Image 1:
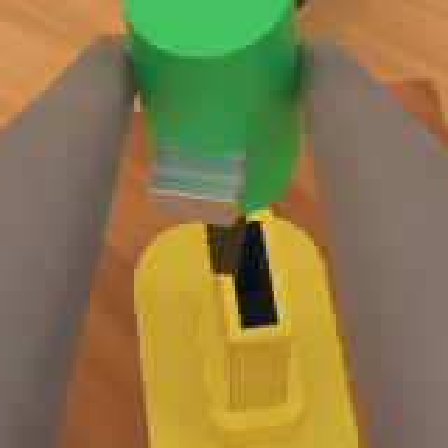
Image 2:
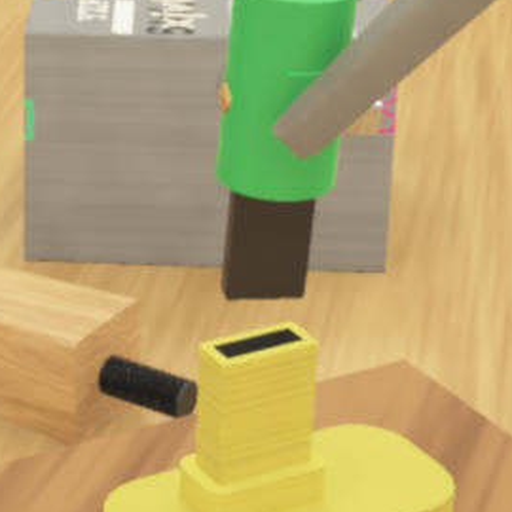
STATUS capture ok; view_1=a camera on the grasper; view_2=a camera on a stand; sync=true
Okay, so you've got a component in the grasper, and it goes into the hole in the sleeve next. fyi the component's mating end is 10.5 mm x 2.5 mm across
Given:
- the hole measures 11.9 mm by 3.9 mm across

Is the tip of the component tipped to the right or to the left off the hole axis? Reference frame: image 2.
Left
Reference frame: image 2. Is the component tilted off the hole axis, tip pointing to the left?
Yes
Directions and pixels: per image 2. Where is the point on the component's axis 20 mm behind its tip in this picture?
(277, 154)
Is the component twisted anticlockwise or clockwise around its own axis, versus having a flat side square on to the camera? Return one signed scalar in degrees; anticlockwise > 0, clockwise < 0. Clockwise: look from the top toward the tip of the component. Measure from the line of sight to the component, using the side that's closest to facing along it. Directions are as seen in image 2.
17.6
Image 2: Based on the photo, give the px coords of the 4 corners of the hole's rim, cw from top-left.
(211, 346), (288, 327), (305, 340), (227, 359)
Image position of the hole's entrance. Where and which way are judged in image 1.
(251, 273)
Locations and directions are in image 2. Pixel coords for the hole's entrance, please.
(258, 343)
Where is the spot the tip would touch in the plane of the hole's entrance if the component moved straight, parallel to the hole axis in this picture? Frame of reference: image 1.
(233, 267)
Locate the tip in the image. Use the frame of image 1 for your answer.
(233, 229)
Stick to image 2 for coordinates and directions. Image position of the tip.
(262, 295)
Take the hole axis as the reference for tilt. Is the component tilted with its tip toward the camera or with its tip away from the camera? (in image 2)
It's tilted 1.8° with its tip away from the camera.
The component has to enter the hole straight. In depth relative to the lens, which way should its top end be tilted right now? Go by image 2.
Away from the lens
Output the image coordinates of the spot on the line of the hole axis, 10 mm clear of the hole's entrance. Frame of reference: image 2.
(261, 274)
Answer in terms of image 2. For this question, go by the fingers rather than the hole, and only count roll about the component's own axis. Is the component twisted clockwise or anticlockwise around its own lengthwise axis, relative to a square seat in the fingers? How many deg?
9.8° clockwise
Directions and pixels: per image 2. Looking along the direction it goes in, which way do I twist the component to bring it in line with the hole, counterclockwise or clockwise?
Twist it 18.2° counterclockwise.
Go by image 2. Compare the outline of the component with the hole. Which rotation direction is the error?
Clockwise
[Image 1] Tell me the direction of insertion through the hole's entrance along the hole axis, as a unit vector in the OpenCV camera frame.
[0.00, 0.67, 0.74]
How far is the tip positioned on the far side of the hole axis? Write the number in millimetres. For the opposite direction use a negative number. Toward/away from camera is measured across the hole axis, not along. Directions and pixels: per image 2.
-2.0
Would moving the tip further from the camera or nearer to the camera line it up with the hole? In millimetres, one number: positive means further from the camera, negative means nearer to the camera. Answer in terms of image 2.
2.0
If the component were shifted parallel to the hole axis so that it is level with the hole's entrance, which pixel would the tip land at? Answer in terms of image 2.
(259, 350)
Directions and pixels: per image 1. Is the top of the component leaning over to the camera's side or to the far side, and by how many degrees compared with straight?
To the camera's side, 2.3 degrees.
